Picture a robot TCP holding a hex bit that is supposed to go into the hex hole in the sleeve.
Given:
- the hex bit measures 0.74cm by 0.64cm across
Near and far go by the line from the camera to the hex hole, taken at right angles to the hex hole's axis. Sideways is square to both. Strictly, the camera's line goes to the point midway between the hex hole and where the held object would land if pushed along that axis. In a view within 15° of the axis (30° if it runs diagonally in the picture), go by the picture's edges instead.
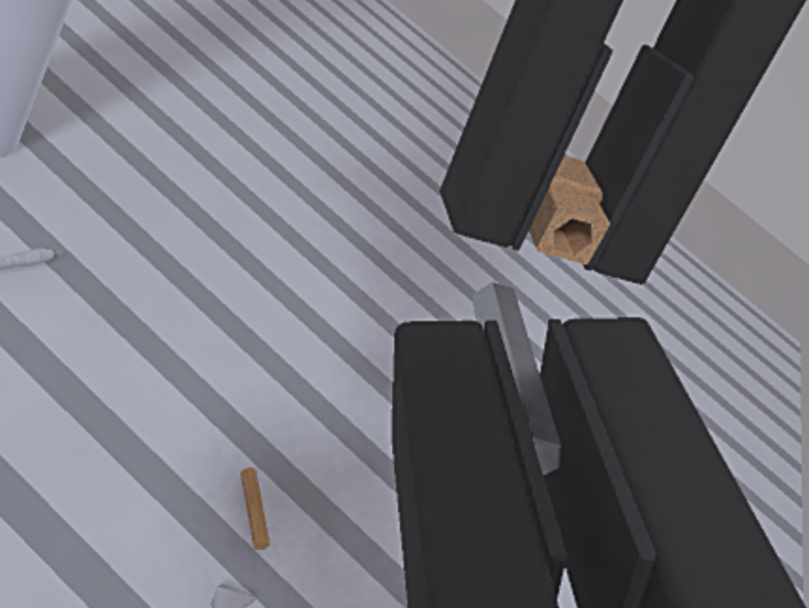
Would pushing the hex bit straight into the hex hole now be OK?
Not yet. Turn the hex bit 3.1 degrees anticlockwise, as seen from its rear end. Move the hex bit 15.8 mm to the right and 10.2 mm away from the viewer. Then slide it straight in.
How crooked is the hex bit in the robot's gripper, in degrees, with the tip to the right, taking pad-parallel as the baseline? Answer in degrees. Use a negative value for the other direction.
+0.9
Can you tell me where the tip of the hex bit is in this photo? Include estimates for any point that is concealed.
[493, 299]
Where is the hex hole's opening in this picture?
[572, 236]
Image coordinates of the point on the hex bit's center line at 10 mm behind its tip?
[503, 338]
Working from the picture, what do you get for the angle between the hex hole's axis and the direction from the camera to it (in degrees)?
33.3 degrees
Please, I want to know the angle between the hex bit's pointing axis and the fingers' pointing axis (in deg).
1.8 degrees
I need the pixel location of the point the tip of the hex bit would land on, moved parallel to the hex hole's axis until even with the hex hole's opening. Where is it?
[472, 224]
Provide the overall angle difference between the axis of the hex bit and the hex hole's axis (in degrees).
1.3 degrees
